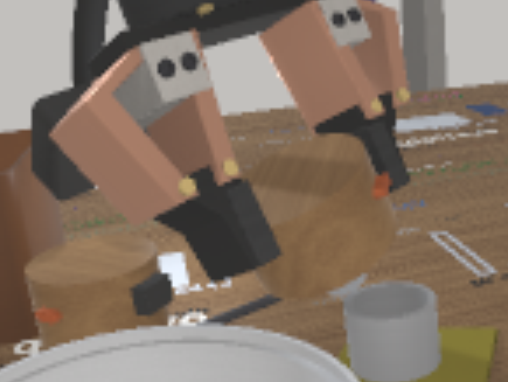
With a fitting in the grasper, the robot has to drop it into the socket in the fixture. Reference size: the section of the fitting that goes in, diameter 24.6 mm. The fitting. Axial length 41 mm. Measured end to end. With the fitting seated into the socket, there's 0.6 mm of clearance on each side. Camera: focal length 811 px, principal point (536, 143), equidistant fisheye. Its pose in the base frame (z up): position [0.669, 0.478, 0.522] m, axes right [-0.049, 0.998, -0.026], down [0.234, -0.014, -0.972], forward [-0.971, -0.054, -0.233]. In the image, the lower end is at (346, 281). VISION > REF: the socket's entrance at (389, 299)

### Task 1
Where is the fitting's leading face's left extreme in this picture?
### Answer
(327, 288)
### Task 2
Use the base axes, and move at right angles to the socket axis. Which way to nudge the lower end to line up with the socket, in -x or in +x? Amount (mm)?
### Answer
Can't tell exactly from this view: somewhere between 3.0 mm -x and 7.0 mm +x. A closer look or another angle would help.
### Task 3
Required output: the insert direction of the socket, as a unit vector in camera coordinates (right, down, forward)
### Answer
[0.03, 0.97, 0.23]
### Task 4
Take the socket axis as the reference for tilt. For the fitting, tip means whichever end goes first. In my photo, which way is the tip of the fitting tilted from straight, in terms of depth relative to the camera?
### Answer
Away from the camera
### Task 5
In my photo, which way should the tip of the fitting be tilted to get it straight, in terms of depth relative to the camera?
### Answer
Toward the camera
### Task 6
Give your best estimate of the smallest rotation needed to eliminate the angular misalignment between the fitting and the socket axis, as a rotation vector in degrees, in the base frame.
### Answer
[-15, -18, 0]
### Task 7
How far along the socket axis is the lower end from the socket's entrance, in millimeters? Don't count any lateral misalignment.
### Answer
6.9 mm
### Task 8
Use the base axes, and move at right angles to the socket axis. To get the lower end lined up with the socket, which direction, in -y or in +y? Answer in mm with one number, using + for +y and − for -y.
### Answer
13.3
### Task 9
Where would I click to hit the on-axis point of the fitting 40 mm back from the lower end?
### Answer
(292, 182)
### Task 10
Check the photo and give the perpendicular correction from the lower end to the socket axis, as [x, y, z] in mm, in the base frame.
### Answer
[-1.6, 13.3, 0.0]
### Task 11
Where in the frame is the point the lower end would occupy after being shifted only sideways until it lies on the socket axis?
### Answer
(387, 280)
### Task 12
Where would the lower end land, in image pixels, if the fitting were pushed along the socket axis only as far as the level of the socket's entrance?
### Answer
(348, 300)
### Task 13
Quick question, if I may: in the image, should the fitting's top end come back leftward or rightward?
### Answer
It should come back 19° rightward.
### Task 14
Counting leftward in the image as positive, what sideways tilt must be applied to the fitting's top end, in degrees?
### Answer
-19°
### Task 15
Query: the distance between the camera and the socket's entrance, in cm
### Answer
26.6 cm
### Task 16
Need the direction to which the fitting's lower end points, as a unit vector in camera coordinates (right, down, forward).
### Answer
[0.29, 0.82, 0.49]
